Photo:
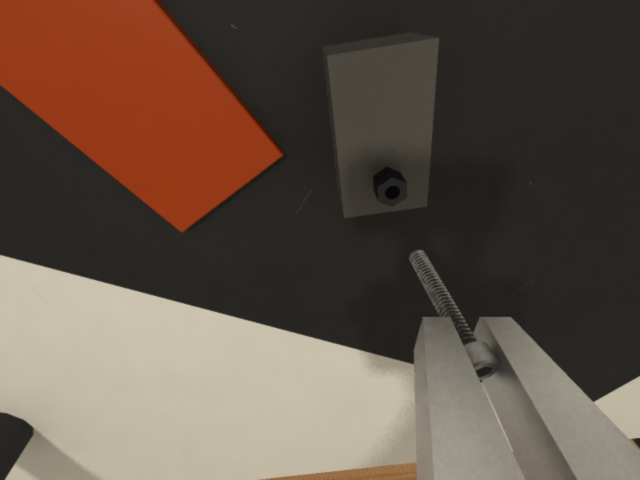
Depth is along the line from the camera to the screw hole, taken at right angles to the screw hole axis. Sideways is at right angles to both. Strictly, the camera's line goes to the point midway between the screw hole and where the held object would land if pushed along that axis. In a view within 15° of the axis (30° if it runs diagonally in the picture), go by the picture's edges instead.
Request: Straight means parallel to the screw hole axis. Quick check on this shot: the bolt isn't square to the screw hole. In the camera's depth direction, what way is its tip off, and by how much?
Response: Toward the camera, 4°
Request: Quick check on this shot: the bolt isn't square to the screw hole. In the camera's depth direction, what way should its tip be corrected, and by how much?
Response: Away from the camera, 4°
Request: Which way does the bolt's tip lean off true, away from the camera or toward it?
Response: Toward
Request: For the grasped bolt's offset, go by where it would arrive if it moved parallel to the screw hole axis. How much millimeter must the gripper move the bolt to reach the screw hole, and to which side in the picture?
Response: 2 mm to the right
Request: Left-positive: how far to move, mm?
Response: -2 mm
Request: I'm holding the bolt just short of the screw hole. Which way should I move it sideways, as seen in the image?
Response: Right.
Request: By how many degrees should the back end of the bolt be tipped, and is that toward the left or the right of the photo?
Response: 3°, toward the left.
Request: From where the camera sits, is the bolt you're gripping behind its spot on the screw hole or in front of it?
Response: Behind
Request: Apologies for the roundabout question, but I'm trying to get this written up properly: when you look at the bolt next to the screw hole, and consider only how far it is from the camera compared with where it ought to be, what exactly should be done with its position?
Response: Move it closer to the camera
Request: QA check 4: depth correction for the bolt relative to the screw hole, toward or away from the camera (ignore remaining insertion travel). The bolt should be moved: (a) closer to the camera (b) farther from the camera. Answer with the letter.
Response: a
